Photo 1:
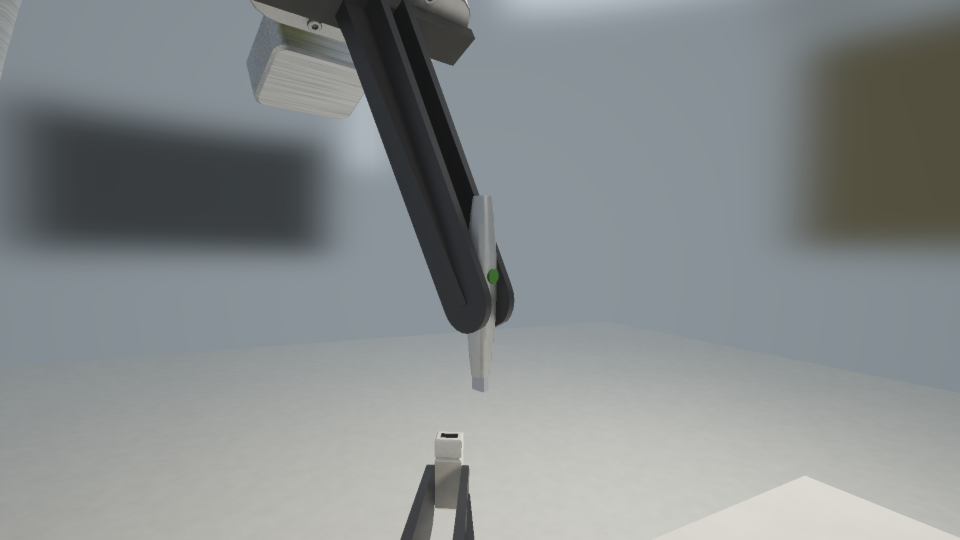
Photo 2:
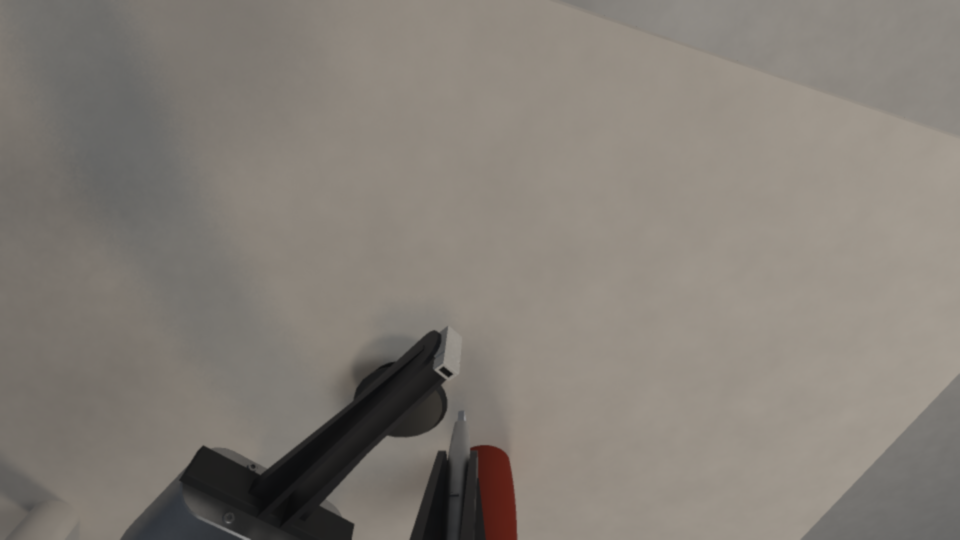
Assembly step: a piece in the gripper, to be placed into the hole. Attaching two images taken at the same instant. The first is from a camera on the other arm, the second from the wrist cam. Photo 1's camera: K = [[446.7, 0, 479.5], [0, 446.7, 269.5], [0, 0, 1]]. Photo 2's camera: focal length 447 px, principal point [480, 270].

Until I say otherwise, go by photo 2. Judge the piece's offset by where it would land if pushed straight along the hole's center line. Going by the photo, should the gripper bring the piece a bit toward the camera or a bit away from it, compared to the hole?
A bit toward the camera, 5.9 mm.

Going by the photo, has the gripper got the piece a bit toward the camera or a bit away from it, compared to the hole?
A bit away from the camera, 5.9 mm.

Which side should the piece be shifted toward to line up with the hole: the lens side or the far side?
the lens side

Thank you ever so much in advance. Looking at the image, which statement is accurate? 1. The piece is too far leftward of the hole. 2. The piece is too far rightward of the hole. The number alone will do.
2

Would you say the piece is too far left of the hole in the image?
No

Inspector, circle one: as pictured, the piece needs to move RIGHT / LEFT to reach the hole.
Left

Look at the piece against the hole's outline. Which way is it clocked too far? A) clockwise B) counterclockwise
A
